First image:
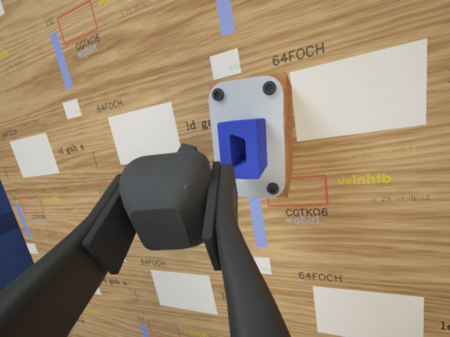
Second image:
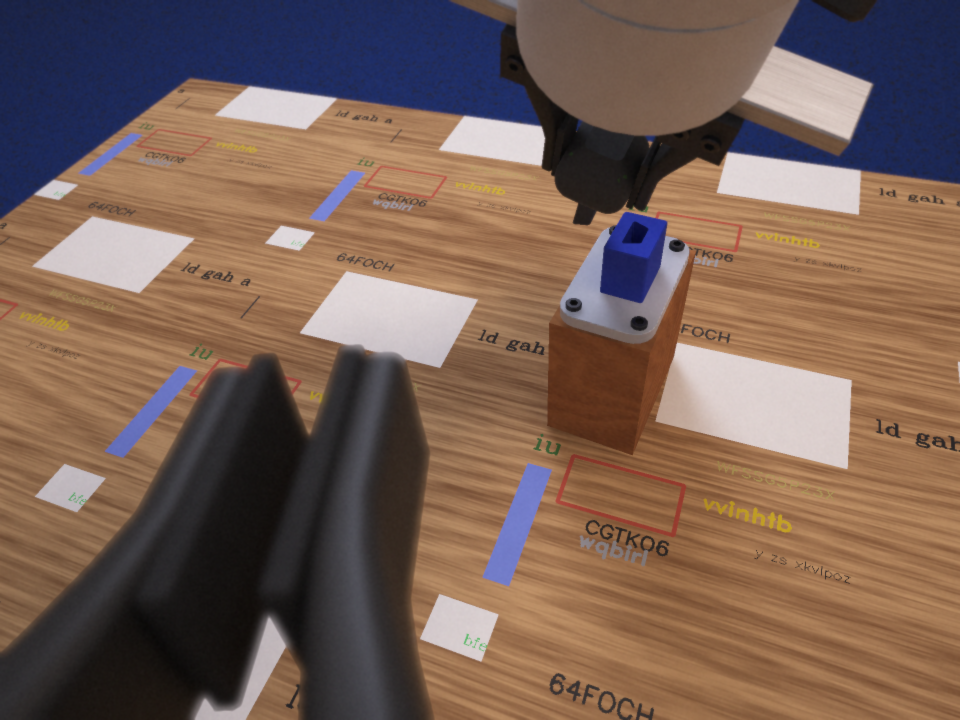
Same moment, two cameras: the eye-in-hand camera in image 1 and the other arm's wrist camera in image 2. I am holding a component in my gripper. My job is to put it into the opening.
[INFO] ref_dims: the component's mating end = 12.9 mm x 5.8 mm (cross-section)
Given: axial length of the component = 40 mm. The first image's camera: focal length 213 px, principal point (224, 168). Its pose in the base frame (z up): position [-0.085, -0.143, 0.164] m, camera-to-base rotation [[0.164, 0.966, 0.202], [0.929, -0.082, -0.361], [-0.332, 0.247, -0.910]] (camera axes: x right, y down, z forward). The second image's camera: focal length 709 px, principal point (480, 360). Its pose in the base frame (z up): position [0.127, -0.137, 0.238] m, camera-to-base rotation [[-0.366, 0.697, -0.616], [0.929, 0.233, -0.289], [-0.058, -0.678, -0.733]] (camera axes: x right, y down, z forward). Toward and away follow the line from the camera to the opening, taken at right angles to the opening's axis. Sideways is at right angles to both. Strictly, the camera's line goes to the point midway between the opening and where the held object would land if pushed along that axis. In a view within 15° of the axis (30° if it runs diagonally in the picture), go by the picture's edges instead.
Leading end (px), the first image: (192, 156)
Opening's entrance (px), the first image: (238, 151)
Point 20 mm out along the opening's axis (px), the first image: (220, 162)
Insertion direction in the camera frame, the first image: [0.33, -0.25, 0.91]
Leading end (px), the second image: (586, 213)
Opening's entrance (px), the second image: (636, 233)
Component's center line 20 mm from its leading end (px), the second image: (597, 178)
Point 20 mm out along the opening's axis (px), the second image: (642, 184)
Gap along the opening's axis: 4.5 mm
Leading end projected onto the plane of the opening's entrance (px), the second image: (586, 223)
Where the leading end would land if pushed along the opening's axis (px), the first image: (197, 154)

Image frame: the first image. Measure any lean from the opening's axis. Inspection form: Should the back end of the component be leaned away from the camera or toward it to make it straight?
The back end should be leaned 7° away from the camera.

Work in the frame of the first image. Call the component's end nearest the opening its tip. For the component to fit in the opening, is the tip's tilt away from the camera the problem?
Yes

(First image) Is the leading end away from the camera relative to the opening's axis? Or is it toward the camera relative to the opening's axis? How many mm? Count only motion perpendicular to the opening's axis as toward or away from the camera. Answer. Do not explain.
17.0 mm away

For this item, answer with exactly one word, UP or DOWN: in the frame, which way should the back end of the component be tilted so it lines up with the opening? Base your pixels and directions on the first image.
UP

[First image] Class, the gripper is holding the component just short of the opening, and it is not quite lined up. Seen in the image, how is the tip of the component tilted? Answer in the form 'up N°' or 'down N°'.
up 21°
